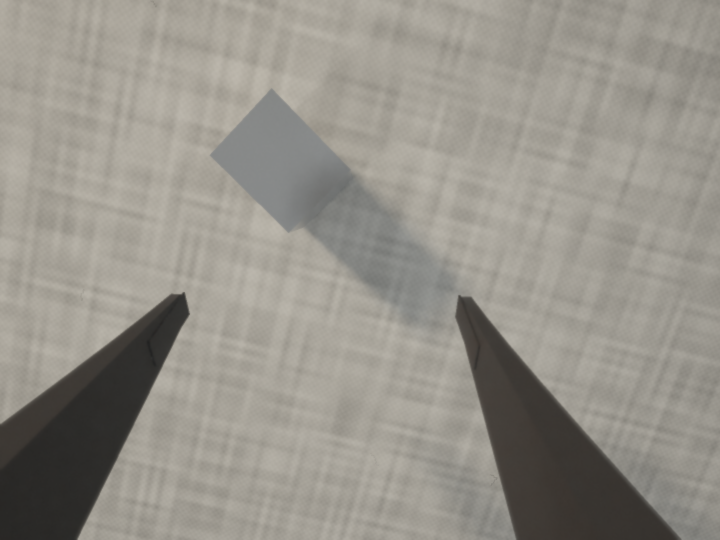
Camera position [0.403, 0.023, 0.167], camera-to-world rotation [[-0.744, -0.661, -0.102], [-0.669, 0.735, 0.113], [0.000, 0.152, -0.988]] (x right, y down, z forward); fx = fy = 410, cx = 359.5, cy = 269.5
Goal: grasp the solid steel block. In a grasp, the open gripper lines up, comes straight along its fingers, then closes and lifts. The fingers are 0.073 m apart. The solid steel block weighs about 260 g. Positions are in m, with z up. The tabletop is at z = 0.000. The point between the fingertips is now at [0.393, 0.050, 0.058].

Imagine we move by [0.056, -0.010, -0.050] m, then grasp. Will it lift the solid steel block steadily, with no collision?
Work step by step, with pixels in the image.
Open fingertips: [142, 156] and [336, 158]
Their height above the table: 0.008 m
Way in: a finger hits the solid steel block at [331, 188].
Answer: No.

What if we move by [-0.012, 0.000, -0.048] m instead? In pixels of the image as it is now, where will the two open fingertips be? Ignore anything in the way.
[262, 294] and [449, 296]

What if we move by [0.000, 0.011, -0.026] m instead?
[200, 307] and [416, 309]
